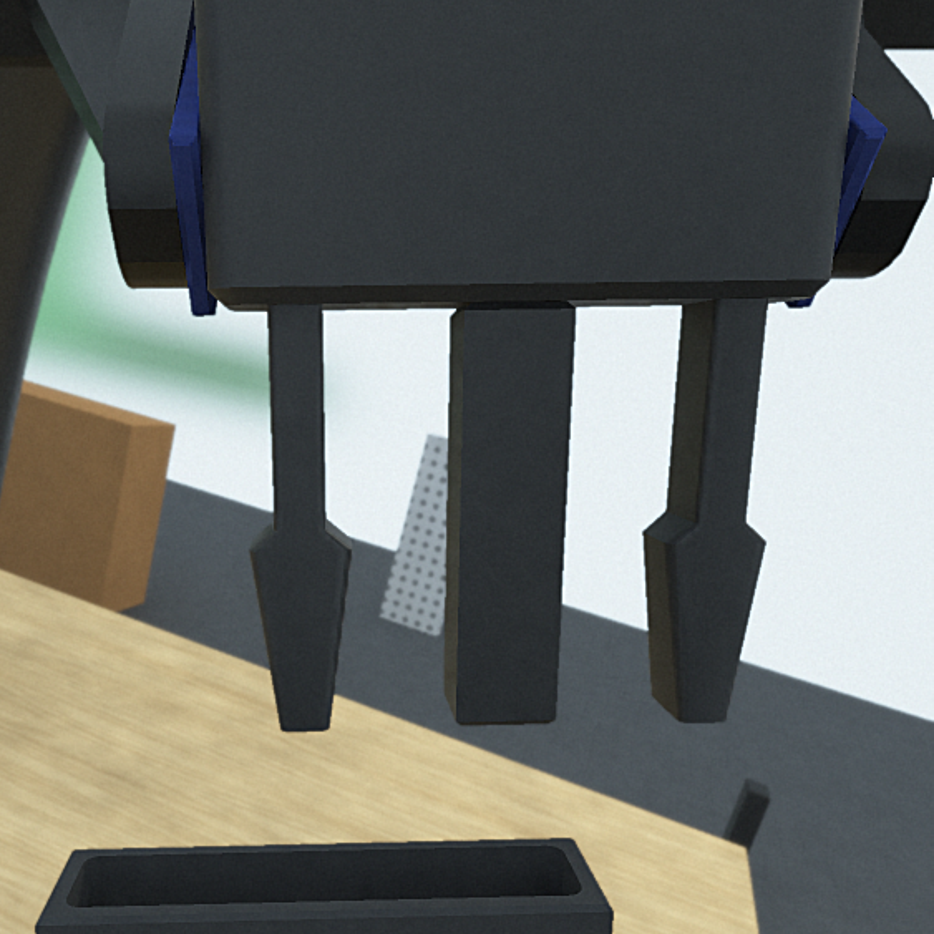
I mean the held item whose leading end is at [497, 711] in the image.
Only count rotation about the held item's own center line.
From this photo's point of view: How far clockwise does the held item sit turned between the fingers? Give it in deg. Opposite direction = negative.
0
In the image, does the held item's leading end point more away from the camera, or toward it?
away
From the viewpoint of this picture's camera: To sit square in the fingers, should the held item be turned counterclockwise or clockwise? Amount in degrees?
0 degrees
